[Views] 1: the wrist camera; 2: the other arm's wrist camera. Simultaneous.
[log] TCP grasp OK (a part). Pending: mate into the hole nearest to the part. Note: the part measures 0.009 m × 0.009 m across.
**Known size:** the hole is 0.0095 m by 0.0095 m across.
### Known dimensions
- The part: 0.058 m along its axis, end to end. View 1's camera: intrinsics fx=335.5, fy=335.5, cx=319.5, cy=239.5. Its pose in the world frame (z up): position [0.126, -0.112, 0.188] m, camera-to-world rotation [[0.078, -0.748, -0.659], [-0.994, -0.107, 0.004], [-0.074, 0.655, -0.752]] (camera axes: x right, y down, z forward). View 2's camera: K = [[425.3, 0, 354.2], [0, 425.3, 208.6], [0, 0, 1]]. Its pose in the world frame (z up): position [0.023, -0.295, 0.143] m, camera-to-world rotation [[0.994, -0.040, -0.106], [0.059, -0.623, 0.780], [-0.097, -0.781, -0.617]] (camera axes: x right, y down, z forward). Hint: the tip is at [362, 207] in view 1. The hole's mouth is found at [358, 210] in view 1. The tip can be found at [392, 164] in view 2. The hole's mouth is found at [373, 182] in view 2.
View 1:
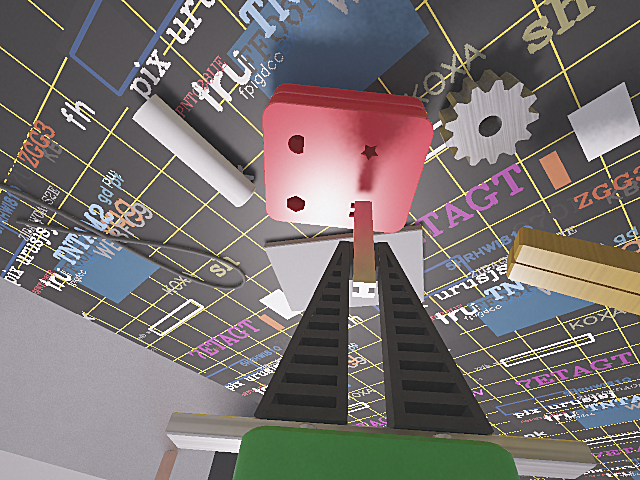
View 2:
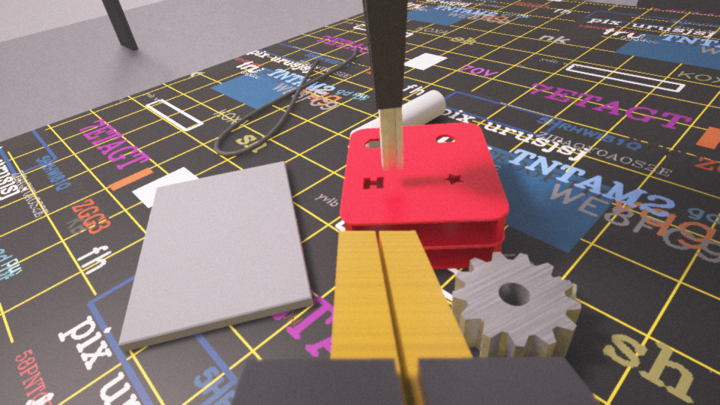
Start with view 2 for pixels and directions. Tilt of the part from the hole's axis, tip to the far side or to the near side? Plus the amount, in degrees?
1° to the near side
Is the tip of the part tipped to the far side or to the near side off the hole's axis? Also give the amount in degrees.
1° to the near side
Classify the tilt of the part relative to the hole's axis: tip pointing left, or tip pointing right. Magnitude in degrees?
0°
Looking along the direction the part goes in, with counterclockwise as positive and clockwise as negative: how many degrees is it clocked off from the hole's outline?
6°
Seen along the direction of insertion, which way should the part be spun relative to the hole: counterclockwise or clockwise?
It should be spun clockwise.
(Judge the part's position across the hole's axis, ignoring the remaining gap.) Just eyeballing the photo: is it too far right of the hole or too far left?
It's too far right.
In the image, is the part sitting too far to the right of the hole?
Yes
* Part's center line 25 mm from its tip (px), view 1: [363, 237]
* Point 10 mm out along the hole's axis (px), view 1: [358, 221]
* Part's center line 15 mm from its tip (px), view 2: [391, 134]
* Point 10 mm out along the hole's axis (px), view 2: [372, 164]
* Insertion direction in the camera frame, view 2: [0.10, 0.78, 0.62]
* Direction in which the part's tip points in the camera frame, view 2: [0.09, 0.79, 0.61]
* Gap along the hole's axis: 9.9 mm
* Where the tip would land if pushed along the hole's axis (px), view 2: [393, 182]
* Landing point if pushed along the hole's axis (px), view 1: [362, 197]
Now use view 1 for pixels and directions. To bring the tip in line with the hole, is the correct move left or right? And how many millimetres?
2.4 mm left
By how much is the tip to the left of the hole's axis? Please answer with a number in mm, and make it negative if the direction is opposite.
-2.4
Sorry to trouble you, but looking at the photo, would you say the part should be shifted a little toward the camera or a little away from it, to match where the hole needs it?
away
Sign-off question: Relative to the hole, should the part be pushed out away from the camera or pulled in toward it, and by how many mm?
Out away from the camera, 9.0 mm
